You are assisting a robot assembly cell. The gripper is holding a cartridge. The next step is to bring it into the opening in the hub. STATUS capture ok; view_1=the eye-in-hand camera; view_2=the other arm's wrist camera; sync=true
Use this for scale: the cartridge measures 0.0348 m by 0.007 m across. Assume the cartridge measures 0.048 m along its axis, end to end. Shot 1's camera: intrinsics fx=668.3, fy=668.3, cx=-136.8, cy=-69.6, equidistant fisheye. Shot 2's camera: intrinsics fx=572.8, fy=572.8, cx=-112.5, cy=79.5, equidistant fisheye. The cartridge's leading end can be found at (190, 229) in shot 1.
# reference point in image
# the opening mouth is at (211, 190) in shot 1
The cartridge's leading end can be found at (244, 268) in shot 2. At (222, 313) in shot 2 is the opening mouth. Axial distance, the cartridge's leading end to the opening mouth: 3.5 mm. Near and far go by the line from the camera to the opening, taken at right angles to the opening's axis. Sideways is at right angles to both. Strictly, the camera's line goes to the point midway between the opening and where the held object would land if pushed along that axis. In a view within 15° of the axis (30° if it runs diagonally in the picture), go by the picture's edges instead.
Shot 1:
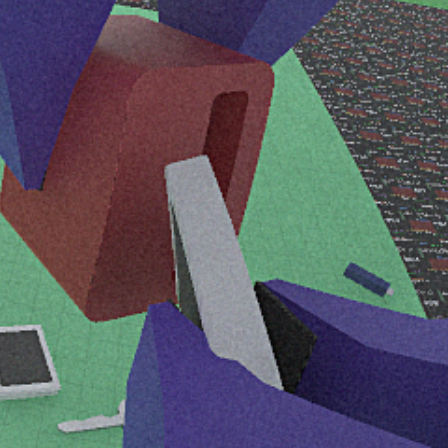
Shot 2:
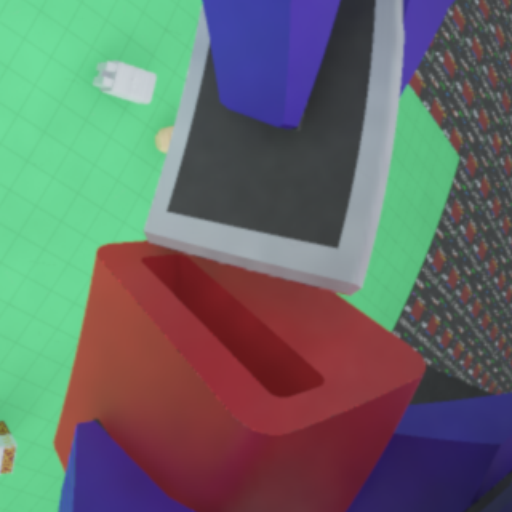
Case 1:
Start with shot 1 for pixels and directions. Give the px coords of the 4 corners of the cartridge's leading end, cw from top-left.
(170, 163), (199, 155), (206, 282), (181, 289)

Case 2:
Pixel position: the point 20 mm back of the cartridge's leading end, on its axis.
(215, 321)

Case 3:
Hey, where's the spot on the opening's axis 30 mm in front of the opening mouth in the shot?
(331, 269)

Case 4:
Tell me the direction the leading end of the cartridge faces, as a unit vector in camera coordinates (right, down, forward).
[0.17, -0.35, 0.92]

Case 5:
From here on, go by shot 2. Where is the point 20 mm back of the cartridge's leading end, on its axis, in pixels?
(279, 132)

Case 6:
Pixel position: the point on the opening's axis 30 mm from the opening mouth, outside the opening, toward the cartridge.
(271, 84)

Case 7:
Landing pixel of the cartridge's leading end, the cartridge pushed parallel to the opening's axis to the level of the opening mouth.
(238, 290)

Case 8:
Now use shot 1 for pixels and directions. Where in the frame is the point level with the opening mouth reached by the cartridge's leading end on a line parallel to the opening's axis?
(179, 220)

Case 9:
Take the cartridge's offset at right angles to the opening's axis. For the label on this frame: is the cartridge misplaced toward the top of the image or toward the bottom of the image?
Bottom

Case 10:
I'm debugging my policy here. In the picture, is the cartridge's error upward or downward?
Downward

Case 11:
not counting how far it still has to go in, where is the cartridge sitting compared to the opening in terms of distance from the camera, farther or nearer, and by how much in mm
nearer, 2.5 mm

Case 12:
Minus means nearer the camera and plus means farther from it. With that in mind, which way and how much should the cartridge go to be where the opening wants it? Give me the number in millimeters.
+2.5 mm

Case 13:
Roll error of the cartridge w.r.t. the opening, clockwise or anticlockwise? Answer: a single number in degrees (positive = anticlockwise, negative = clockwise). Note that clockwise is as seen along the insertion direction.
+24

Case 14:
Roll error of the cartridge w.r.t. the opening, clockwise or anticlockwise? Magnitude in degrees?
anticlockwise, 24°

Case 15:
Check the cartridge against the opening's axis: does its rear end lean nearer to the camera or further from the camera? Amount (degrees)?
nearer, 8°

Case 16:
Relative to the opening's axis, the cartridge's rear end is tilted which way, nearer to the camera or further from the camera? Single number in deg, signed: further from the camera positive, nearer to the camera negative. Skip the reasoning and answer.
-8

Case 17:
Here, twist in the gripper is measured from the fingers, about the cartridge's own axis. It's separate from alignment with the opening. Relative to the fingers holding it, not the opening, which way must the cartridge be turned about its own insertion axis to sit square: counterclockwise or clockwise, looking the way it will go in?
Clockwise

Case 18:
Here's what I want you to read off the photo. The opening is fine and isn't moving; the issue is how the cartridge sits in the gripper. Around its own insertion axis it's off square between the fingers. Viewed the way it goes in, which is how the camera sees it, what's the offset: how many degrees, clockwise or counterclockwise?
23 degrees counterclockwise

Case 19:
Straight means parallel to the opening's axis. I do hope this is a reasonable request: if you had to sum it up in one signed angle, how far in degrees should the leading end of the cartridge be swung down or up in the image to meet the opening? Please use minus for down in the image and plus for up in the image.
-25°

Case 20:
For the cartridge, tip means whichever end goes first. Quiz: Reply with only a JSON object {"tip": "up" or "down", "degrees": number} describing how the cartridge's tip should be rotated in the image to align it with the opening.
{"tip": "down", "degrees": 25}

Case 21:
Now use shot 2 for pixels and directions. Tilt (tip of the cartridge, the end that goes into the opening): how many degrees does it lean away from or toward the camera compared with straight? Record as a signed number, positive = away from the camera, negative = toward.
-26°
